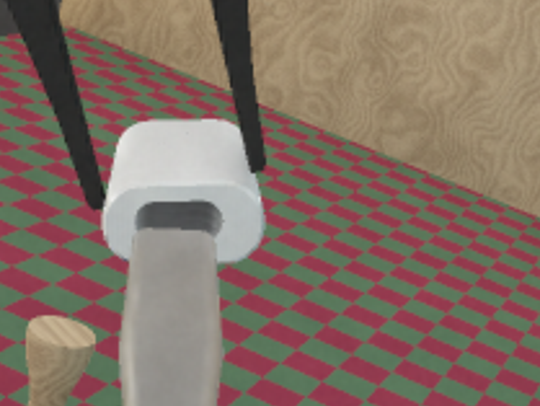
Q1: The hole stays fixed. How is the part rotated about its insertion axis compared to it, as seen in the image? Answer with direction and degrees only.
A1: clockwise 4 degrees

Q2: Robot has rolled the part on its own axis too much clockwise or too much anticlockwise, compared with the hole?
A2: clockwise

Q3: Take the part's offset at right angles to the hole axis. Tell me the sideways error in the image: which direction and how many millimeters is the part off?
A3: Left, 0.8 mm

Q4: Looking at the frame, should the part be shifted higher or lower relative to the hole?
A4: Lower

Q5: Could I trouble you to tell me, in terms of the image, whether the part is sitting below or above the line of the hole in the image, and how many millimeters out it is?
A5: Above, 1.6 mm
